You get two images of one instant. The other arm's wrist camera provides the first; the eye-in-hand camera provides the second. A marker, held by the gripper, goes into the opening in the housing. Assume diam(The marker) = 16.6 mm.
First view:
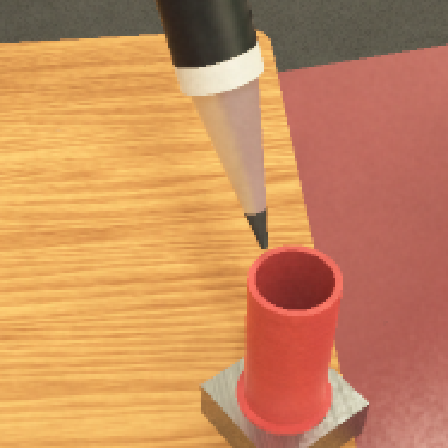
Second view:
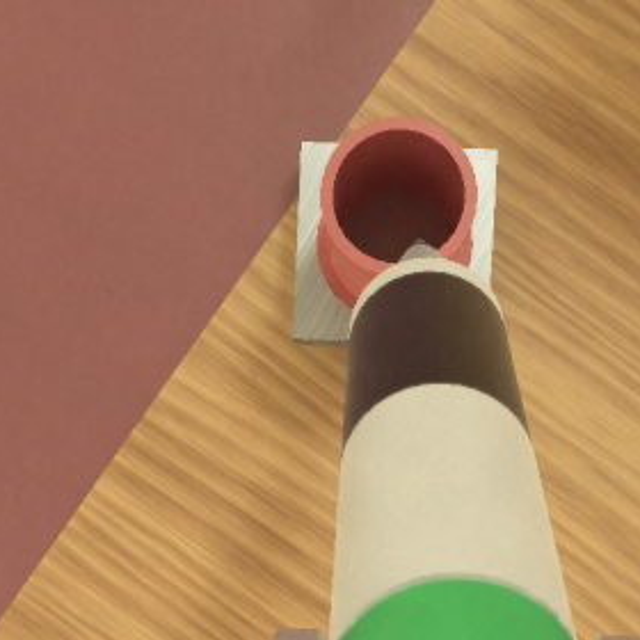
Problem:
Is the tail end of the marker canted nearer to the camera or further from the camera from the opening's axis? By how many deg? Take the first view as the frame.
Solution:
16° further
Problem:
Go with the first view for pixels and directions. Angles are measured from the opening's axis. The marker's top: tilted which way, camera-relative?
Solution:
Away from the camera.
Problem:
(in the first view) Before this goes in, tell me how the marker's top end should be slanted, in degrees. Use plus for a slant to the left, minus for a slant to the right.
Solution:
-15°
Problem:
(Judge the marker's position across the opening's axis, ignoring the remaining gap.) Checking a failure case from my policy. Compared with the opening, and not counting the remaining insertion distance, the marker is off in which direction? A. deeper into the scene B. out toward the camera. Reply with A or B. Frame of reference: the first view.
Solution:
A
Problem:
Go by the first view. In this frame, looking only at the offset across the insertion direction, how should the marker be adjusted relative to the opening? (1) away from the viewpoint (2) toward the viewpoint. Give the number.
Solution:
2
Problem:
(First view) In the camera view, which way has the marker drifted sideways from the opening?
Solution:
To the left
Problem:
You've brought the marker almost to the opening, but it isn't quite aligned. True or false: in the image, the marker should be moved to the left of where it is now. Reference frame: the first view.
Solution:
False
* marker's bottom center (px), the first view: (264, 247)
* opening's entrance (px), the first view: (294, 279)
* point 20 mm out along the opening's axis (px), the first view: (301, 213)
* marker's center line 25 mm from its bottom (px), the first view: (237, 141)
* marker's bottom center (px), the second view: (419, 245)
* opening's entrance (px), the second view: (398, 196)
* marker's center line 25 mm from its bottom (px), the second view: (423, 299)
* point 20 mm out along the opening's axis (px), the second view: (401, 167)
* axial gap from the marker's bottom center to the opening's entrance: 6.1 mm
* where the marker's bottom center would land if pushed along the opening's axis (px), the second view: (418, 252)
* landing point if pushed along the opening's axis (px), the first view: (263, 266)
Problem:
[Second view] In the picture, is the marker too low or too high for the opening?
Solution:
It's too low in the picture.
